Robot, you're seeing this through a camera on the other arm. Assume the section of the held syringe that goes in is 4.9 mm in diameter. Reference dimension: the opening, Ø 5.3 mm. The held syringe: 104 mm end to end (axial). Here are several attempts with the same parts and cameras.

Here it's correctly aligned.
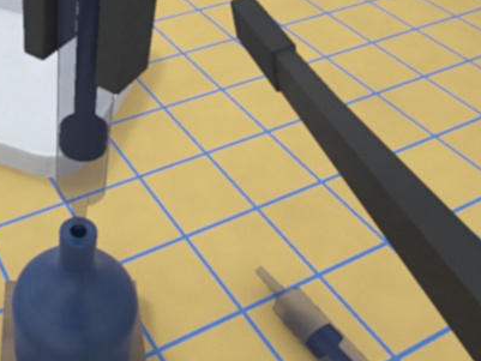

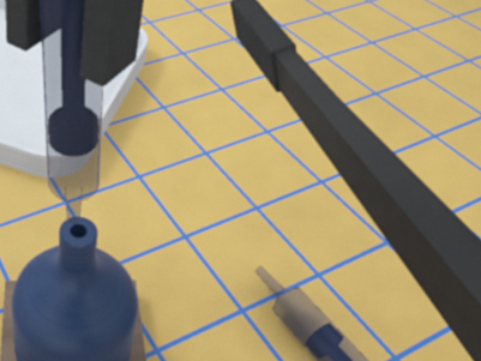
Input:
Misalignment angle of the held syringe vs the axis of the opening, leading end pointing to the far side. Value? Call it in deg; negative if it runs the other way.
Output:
1.6
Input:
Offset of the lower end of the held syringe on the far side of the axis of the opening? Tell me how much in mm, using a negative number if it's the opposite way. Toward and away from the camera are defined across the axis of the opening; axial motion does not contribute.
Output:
-2
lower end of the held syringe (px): (73, 218)
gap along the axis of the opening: 8 mm

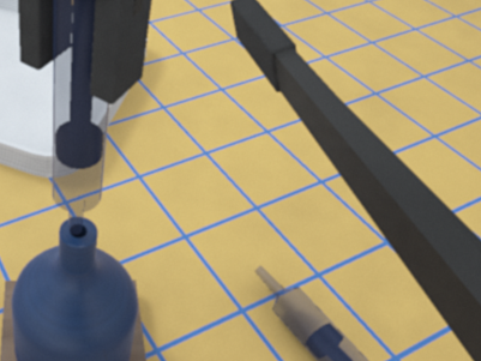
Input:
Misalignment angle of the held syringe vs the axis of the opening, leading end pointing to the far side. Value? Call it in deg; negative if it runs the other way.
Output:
0.0
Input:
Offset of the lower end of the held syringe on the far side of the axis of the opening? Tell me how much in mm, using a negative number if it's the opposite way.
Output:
0
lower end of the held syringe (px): (75, 229)
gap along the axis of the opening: 0 mm

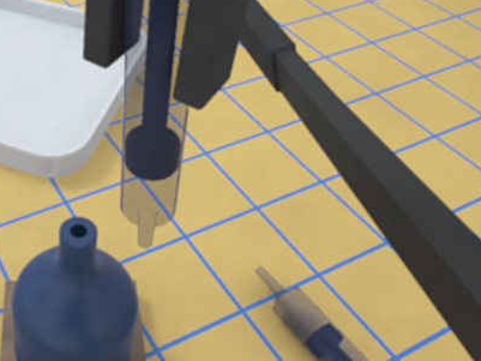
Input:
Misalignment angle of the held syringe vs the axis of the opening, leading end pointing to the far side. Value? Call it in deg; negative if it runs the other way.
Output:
2.4
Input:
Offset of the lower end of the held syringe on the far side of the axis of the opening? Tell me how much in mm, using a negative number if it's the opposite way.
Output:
-11
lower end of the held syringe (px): (144, 242)
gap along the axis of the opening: 13 mm

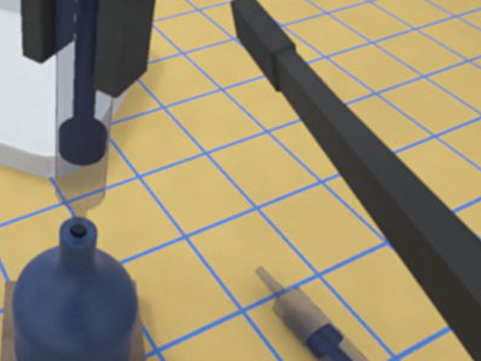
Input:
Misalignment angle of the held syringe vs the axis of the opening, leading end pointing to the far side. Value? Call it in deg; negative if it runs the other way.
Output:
-0.3
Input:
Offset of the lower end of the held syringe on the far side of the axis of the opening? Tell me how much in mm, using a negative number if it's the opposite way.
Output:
-1
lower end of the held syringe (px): (78, 228)
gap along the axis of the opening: 3 mm

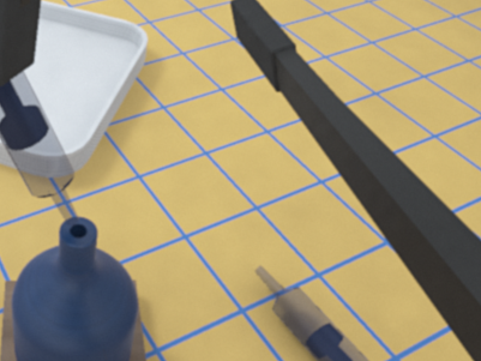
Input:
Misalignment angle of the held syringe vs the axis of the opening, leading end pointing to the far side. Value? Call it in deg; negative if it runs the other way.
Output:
-9.2
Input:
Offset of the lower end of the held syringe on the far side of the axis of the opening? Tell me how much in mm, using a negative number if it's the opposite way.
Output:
1
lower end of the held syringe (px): (72, 220)
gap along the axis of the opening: 3 mm

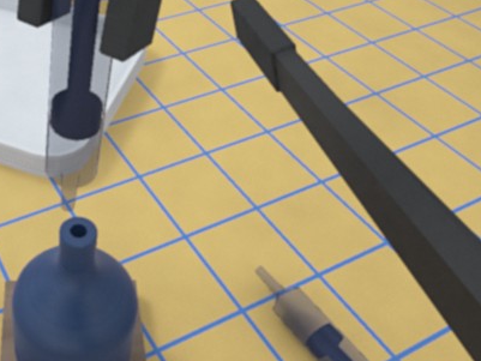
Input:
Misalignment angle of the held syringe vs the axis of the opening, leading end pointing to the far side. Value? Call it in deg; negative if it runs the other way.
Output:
1.4
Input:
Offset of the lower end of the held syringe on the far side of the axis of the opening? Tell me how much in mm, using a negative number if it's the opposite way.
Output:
-2
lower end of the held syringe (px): (67, 206)
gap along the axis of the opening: 14 mm
